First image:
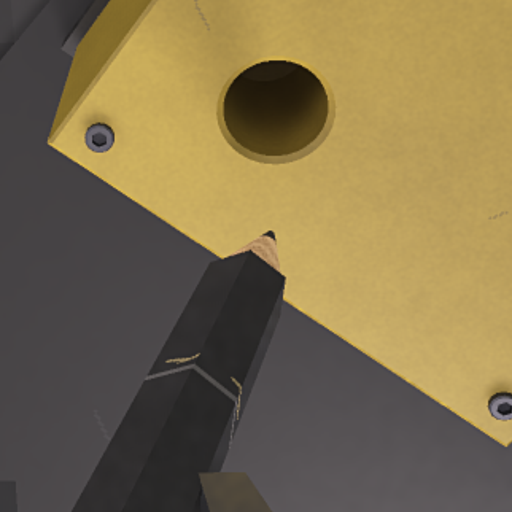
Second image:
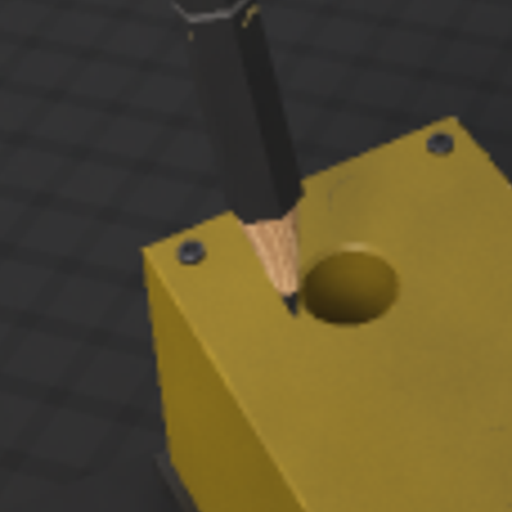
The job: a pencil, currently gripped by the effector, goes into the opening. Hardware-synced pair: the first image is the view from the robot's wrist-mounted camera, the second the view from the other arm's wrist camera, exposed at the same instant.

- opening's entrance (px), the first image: x=275, y=110
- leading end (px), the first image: x=270, y=234
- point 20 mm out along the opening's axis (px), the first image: x=283, y=165
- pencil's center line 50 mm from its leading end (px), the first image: x=191, y=404
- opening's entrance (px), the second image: x=349, y=283
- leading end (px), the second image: x=295, y=314
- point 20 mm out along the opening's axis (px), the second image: x=344, y=184
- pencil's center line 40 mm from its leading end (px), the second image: x=233, y=74
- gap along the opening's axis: 9 mm
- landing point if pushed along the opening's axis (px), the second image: x=298, y=356
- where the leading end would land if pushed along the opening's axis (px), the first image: x=267, y=208
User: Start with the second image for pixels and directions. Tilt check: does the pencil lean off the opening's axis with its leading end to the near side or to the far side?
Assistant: near side
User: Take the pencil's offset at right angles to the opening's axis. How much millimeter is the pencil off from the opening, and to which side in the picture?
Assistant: 8 mm to the left
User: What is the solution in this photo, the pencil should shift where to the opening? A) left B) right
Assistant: B
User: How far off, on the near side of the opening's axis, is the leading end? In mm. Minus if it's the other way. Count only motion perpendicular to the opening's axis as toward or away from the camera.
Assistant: 12
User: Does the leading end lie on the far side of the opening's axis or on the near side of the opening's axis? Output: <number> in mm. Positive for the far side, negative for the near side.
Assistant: -12
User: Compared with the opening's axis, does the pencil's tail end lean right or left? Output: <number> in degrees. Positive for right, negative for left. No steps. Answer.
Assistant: -8
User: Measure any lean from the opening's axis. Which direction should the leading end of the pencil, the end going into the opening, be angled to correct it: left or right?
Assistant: left
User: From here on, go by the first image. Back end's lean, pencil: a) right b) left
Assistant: b
